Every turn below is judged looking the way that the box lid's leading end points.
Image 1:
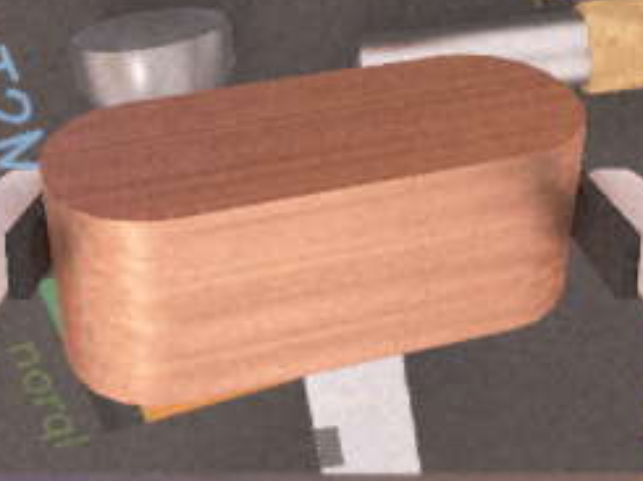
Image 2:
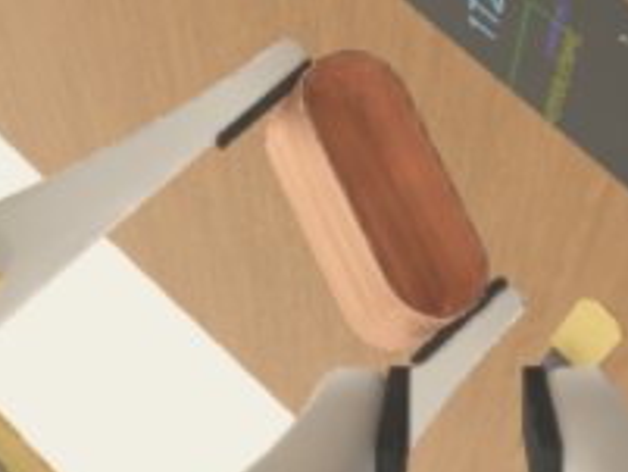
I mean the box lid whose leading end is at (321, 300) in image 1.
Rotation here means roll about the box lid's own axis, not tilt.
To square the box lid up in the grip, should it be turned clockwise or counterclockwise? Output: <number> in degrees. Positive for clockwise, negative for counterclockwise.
18
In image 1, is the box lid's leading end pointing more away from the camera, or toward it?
Away
